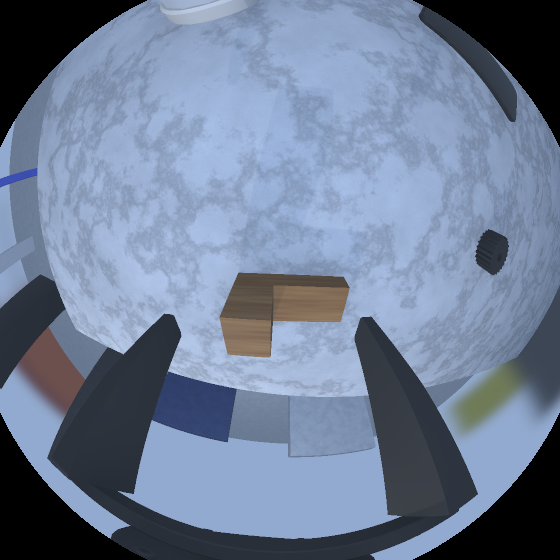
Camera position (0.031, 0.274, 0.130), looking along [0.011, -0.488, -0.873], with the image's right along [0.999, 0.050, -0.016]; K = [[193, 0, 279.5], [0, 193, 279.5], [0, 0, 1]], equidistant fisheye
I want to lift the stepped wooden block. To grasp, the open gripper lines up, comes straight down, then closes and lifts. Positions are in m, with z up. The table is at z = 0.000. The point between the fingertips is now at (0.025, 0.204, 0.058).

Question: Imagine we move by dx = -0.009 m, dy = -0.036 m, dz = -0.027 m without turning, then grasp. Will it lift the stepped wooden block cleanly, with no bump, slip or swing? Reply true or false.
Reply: true
